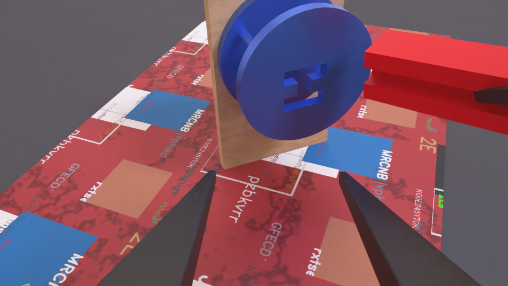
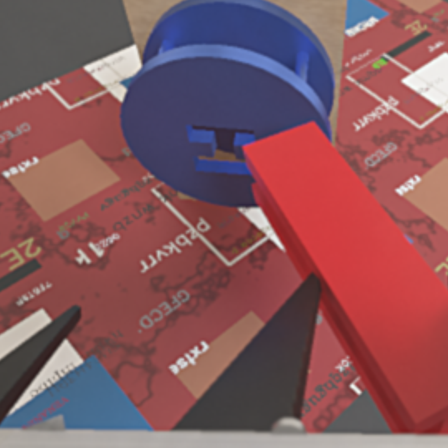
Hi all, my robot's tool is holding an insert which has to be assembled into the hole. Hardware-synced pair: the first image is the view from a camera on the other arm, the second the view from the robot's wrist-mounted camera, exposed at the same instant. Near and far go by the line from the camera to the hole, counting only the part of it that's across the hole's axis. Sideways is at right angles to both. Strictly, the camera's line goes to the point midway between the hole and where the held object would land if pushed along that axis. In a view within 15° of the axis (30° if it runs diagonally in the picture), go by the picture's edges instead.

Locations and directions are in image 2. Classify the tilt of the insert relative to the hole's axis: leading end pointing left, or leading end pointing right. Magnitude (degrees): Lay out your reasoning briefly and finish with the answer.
Leading end at (283, 162)
50 mm back along its center line: (349, 259)
If it were straight, that would be at (267, 283)
The difference has a component of 74.6 px right
At about 3.27 px/mm, that's 74.6 / 3.27 = 22.8 mm
Its back end leans asin(22.8 / 50) = 27° that way, so its leading end points left
=> left, 27 degrees

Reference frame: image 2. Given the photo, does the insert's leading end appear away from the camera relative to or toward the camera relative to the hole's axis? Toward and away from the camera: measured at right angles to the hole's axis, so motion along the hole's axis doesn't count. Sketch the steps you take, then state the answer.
Image 2: leading end at (283, 162), hole at (223, 151)
Image 1: leading end at (375, 63), hole at (304, 88)
Let g be the gap along the axis, d the offset away from image 2's camera, and s the offset to the right in image 2
s ≈ 23.0 mm
In image 2 it looks -1.4 mm out along the axis: 0.74 g + 0.68 d - 0.05 s = -1.4
In image 1 it looks 34.8 mm across the axis (right is positive): -0.75 d + 0.66 s = 34.8
Solving: g = 23.7 mm, d = -26.2 mm
=> toward

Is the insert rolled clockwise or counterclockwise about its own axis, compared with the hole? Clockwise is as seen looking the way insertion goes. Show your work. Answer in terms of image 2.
Across its leading end, its midline runs from (249, 175) to (316, 150)
Matched to the hole, that would run from (248, 172) to (316, 152)
So it's rolled about 5° counterclockwise
=> counterclockwise

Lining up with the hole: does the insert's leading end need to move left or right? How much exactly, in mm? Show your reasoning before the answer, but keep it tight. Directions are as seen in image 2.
Leading end at (283, 162), hole at (223, 151)
Gap along the axis ≈ 23.7 mm
Pushed straight in, it lands at (289, 117)
Its miss has a component of 58.8 px right
Scale that way ≈ 2.56 px/mm
Offset = 58.8 / 2.56 = 23.0 mm
=> left, 23.0 mm

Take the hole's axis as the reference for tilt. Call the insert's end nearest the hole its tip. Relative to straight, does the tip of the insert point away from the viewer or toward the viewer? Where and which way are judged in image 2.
away

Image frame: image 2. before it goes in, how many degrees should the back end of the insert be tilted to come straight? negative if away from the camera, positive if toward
-13°
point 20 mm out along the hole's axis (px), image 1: (321, 106)
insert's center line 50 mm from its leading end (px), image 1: (481, 85)
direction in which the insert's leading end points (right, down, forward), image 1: [-0.77, -0.30, 0.57]
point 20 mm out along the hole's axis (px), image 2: (215, 188)
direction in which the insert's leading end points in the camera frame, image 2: [-0.48, -0.67, 0.57]
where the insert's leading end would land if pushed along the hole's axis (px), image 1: (351, 44)

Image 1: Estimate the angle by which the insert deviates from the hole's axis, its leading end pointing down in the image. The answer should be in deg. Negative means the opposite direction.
25

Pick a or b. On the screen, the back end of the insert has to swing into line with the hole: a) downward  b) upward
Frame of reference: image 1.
a
